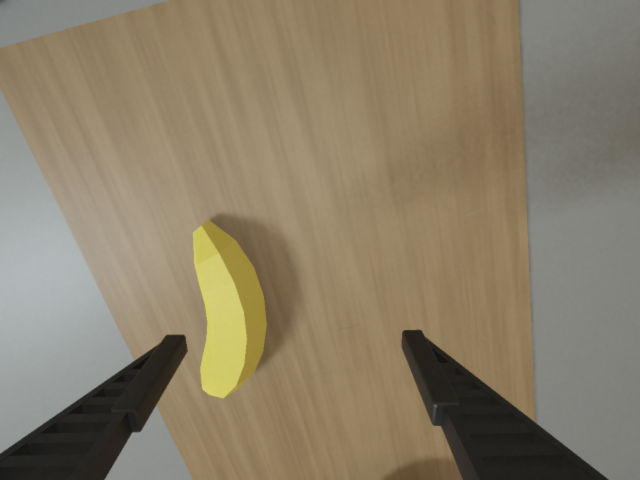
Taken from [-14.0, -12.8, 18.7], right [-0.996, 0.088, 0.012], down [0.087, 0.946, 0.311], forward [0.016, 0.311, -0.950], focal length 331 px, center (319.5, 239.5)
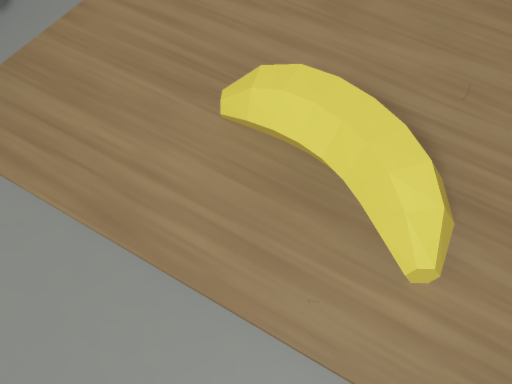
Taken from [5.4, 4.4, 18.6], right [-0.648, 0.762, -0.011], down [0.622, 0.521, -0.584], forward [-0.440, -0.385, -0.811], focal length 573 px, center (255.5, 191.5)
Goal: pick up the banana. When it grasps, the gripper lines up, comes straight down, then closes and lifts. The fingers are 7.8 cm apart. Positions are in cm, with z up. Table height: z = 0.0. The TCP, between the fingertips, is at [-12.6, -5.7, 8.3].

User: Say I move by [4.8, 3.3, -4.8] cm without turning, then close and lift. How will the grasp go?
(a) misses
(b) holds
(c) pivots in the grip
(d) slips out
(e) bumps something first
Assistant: a

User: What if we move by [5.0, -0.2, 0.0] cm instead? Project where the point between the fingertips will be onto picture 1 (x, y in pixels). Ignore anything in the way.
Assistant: [157, 348]

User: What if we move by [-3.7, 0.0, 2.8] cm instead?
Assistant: [418, 389]

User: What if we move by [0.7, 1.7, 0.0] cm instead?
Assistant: [280, 379]

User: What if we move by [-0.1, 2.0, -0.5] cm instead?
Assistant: [303, 376]

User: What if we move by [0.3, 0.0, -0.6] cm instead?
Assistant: [287, 332]

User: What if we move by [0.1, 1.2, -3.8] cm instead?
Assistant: [299, 315]

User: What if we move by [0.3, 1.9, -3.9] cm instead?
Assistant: [296, 327]
